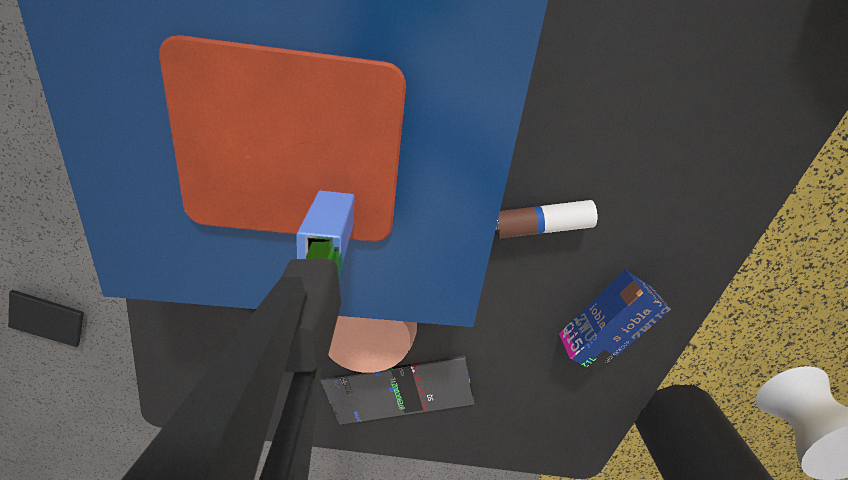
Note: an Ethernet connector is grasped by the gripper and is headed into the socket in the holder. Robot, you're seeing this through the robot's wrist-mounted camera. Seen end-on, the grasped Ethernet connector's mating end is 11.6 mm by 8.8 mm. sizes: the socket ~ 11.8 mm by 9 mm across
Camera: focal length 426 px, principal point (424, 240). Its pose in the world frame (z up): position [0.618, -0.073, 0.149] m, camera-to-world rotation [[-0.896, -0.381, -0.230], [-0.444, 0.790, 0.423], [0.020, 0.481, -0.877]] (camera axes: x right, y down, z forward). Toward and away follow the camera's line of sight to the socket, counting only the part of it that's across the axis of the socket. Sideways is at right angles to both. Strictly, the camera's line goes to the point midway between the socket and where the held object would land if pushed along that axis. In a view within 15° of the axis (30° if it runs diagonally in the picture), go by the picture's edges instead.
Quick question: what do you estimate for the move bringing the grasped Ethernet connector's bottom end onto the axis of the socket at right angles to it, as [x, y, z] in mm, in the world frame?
[2.1, 0.7, 0.0]

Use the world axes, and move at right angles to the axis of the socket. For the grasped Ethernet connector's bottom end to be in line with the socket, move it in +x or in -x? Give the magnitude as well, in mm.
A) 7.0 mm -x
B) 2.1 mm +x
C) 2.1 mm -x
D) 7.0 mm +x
B

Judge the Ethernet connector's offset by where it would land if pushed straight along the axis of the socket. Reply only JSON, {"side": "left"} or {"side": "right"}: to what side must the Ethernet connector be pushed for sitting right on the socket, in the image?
{"side": "left"}

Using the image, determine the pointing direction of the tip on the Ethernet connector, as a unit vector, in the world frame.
[0.00, 0.01, -1.00]

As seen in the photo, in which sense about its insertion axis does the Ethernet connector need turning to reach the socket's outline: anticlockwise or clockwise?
clockwise

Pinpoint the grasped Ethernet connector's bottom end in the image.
(324, 257)

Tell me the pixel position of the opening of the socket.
(318, 254)

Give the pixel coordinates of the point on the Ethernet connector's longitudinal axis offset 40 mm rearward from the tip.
(293, 343)

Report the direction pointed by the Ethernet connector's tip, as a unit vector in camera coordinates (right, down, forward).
[-0.02, -0.47, 0.88]

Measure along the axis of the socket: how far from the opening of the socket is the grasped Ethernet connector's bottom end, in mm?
1.3 mm

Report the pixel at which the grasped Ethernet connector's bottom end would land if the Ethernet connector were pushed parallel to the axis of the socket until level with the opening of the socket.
(325, 255)

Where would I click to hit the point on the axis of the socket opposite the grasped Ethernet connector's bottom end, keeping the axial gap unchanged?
(317, 256)
